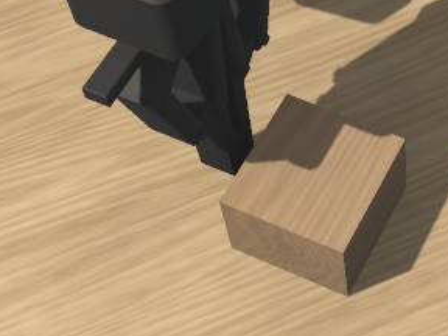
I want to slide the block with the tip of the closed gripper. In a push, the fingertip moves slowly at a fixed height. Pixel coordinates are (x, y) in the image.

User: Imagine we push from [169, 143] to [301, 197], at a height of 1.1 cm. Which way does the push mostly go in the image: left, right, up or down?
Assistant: right

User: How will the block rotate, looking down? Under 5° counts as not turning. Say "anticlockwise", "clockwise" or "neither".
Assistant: neither
